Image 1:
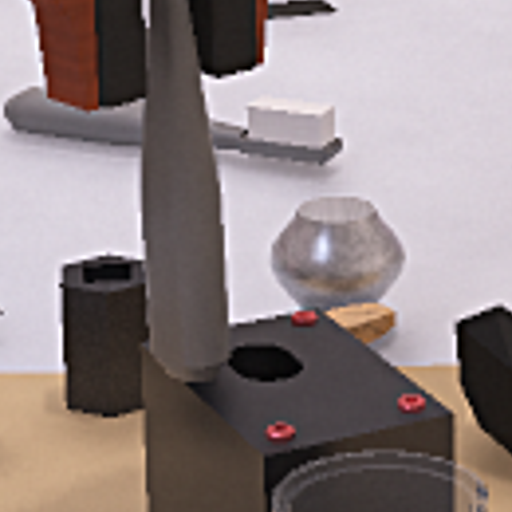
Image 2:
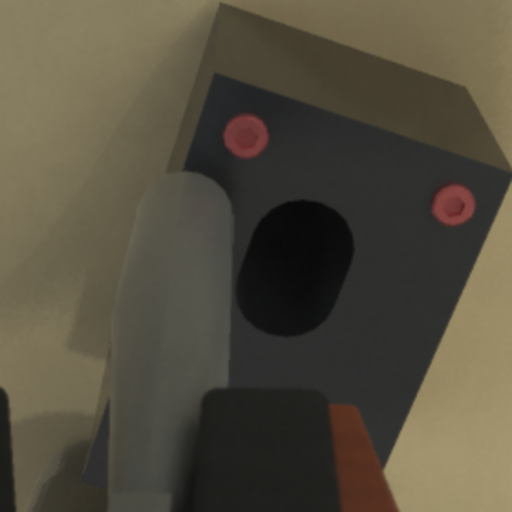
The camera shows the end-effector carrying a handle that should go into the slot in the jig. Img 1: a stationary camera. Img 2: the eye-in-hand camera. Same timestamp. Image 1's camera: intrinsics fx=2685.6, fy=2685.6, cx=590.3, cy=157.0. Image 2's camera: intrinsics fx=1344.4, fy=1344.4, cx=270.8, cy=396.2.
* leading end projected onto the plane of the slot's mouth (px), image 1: (192, 375)
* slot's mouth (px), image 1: (263, 362)
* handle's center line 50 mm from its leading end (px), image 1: (174, 105)
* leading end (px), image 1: (192, 373)
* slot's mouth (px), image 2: (294, 270)
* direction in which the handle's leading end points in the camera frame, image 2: [-0.01, -0.43, 0.90]

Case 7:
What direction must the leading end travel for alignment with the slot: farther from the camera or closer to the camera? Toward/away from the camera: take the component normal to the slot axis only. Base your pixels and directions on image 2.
farther

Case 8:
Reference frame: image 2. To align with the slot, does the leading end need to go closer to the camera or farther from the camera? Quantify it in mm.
farther, 5.0 mm
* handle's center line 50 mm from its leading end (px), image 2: (160, 423)
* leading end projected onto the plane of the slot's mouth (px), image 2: (186, 229)

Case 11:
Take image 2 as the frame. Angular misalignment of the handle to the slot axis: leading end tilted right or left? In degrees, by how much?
0°
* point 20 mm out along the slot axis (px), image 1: (260, 259)

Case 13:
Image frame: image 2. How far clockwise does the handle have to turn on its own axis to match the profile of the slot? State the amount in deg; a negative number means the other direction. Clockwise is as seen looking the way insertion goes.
17

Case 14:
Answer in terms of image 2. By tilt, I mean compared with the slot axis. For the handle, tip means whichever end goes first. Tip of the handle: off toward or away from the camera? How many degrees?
Away, 2°

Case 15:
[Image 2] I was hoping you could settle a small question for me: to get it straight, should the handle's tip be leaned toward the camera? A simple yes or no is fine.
Yes
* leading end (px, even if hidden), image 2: (186, 230)

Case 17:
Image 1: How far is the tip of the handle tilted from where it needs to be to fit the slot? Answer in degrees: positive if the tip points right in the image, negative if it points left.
+2°

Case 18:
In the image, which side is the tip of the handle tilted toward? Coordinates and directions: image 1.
Right

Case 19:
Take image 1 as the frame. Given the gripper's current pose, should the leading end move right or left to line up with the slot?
right

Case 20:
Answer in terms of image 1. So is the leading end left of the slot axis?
yes

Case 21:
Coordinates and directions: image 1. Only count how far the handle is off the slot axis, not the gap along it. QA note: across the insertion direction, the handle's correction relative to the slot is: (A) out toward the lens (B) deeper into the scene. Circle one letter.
B

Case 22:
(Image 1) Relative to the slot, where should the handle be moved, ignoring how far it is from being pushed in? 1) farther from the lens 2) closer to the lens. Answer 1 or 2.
1
